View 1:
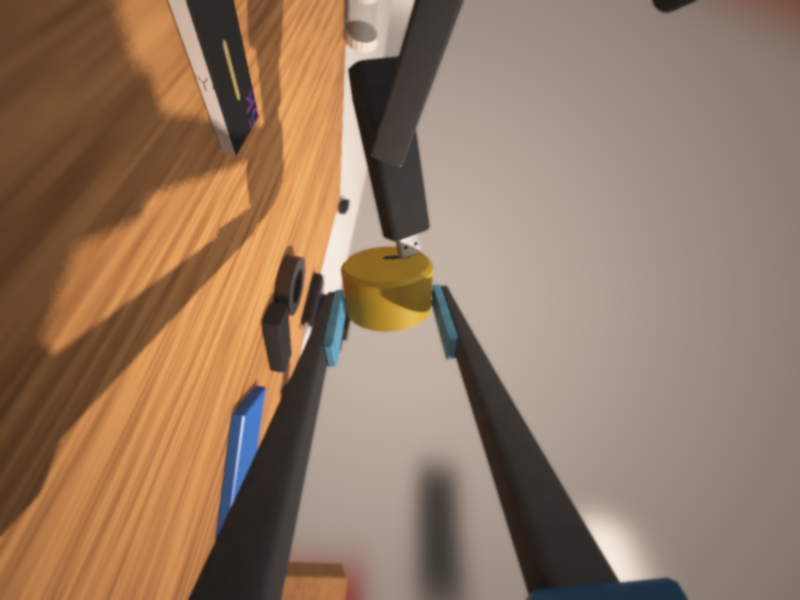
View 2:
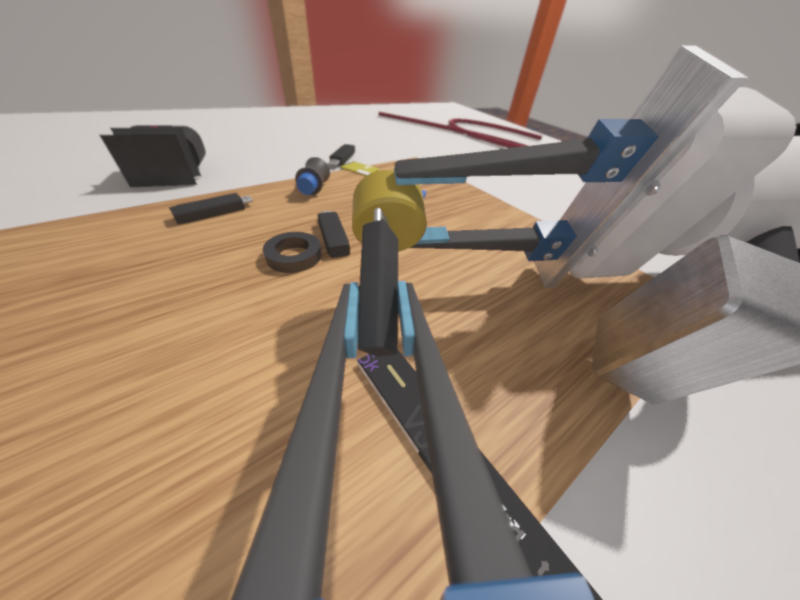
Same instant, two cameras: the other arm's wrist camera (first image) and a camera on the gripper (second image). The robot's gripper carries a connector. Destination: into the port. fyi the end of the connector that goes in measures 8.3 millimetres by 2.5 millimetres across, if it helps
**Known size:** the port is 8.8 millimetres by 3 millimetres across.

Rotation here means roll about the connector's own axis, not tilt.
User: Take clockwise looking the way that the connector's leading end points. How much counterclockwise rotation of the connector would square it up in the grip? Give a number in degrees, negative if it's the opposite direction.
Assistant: -26

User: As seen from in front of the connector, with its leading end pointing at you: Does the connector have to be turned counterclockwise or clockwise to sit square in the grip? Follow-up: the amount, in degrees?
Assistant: counterclockwise, 26°

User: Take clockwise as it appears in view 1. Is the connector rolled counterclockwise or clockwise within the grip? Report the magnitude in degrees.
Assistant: counterclockwise, 26°

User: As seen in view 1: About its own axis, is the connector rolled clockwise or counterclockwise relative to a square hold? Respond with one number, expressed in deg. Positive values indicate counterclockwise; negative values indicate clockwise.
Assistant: +26
